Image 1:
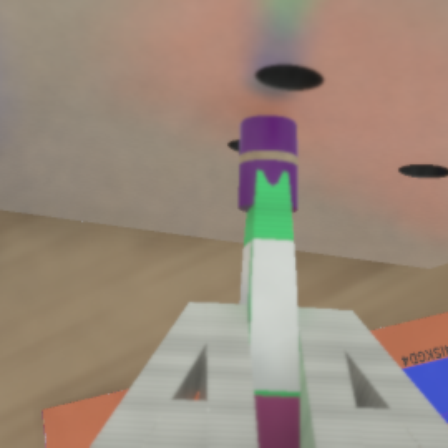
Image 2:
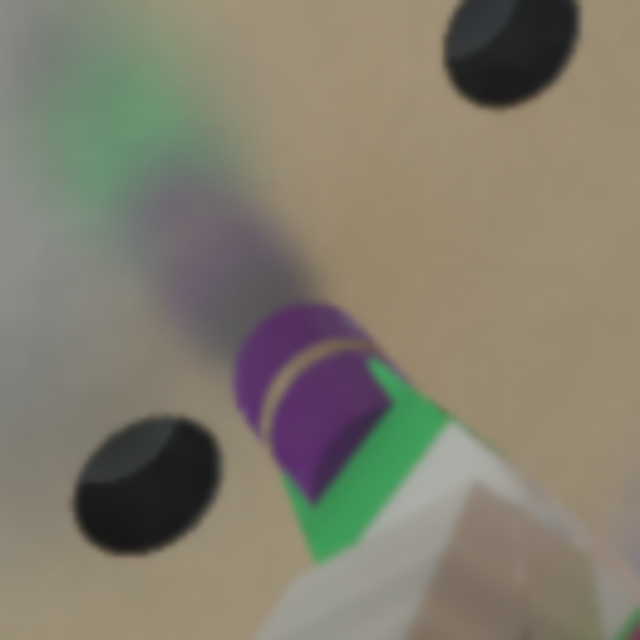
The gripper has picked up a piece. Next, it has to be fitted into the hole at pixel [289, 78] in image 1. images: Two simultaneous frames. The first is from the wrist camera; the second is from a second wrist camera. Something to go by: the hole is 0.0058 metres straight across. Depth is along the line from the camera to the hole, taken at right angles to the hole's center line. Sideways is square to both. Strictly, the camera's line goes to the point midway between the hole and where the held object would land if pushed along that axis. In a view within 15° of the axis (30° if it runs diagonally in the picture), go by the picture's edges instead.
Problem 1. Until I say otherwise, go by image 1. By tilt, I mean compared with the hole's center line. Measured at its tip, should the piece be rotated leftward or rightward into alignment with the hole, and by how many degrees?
Rightward, 4°
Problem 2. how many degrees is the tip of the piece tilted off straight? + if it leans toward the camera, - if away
+3°
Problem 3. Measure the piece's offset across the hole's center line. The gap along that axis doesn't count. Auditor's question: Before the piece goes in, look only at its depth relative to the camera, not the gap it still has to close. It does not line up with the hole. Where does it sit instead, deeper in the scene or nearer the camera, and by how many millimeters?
Deeper in the scene, 7 mm
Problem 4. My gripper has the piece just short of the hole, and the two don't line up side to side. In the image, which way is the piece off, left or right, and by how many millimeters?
Left, 2 mm
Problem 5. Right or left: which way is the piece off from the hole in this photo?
It's off to the left.
